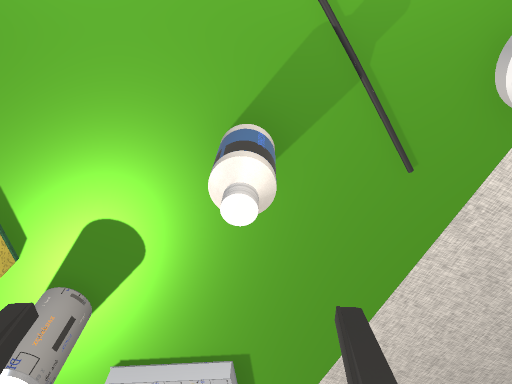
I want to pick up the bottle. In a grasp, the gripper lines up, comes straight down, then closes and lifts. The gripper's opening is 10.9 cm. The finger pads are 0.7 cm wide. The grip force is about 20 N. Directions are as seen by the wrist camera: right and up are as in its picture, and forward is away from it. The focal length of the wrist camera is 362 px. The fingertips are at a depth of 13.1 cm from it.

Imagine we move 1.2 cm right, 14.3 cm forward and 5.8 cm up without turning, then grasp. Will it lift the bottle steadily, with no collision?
No.
